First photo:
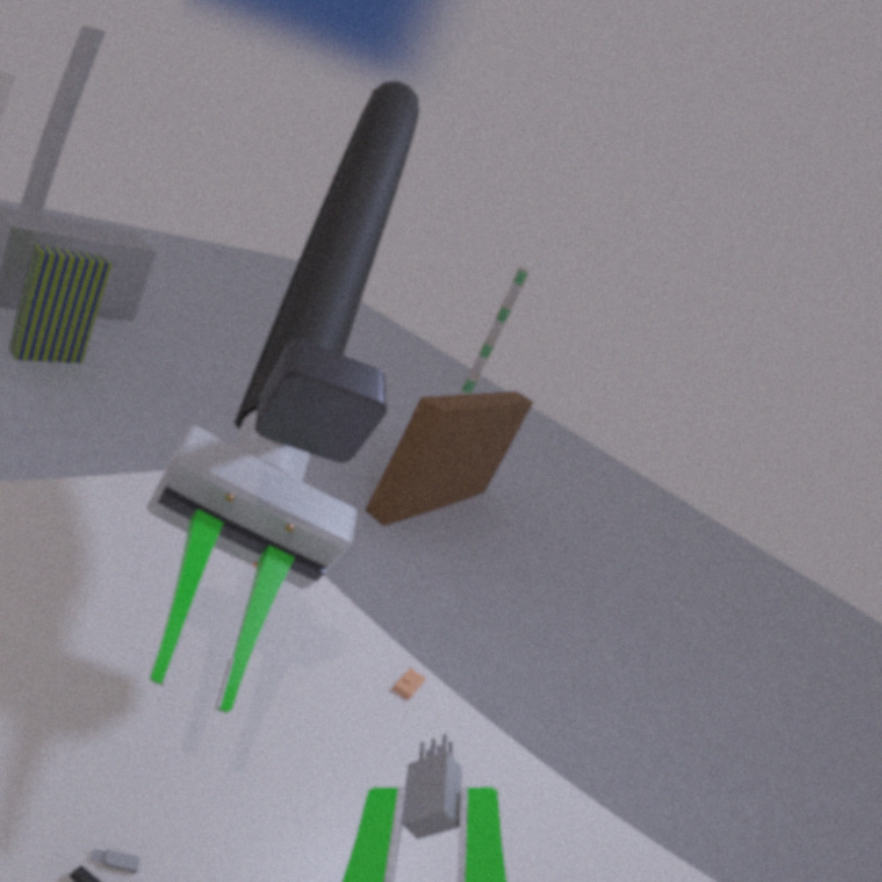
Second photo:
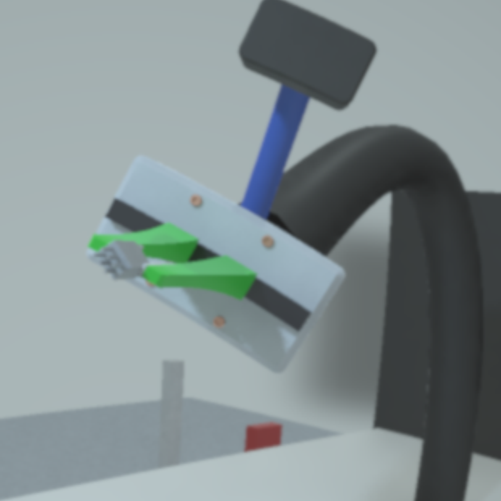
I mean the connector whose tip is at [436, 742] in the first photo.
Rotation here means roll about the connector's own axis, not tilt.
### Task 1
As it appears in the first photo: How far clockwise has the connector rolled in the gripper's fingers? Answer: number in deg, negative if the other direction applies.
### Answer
-28
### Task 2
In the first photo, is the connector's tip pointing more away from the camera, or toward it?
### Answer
away
